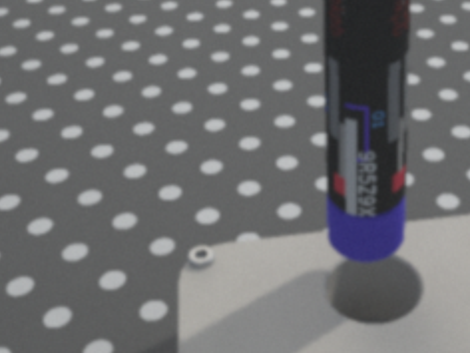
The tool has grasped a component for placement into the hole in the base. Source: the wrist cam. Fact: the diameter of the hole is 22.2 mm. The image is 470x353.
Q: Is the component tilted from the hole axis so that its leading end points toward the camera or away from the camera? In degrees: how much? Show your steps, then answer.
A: Leading end at (365, 236)
50 mm back along its center line: (366, 52)
If it were straight, that would be at (368, 44)
The difference has a component of 7.6 px toward the camera
At about 2.27 px/mm, that's 7.6 / 2.27 = 3.3 mm
Its tail end leans asin(3.3 / 50) = 4° that way, so its leading end points away from the camera
Answer: Away, 4°
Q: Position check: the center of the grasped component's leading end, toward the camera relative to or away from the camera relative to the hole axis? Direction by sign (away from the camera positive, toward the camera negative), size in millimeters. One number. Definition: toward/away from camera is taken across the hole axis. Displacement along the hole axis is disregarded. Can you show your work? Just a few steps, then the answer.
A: Leading end at (365, 236), hole at (373, 285)
Gap along the axis ≈ 10.7 mm
Pushed straight in, it lands at (365, 273)
Its miss has a component of 11.8 px away from the camera
Scale that way ≈ 3.07 px/mm
Offset = 11.8 / 3.07 = 3.8 mm
Answer: 3.8
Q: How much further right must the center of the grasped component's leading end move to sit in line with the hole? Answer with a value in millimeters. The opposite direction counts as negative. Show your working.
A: Leading end at (365, 236), hole at (373, 285)
Gap along the axis ≈ 10.7 mm
Pushed straight in, it lands at (365, 273)
Its miss has a component of 8.2 px left
Scale that way ≈ 4.26 px/mm
Offset = 8.2 / 4.26 = 1.9 mm
Answer: 1.9
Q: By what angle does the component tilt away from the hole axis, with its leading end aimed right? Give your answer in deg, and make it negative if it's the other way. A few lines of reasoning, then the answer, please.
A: Leading end at (365, 236)
50 mm back along its center line: (366, 52)
If it were straight, that would be at (368, 44)
The difference has a component of 1.7 px left
At about 4.71 px/mm, that's 1.7 / 4.71 = 0.4 mm
Its tail end leans asin(0.4 / 50) = 0° that way
Answer: 0
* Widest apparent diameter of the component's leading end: 68 px
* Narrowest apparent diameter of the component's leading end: 50 px
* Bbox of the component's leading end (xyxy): [331, 212, 400, 262]
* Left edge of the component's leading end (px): (331, 235)
